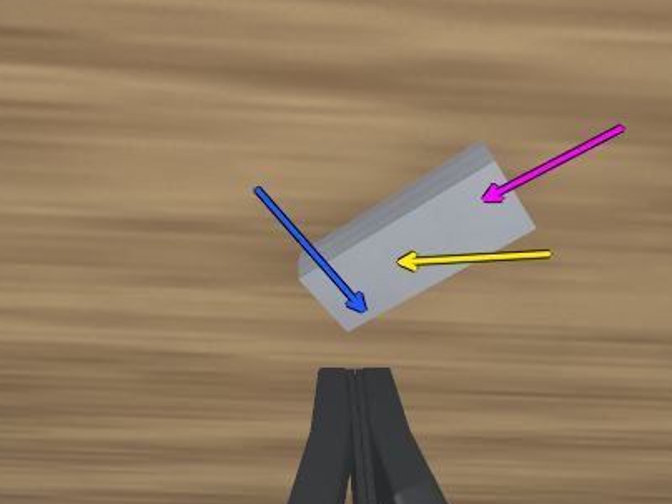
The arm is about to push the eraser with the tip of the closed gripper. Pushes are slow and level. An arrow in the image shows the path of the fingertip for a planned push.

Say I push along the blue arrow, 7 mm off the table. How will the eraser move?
It slides, and turns counterclockwise by about 50° (seen from above).
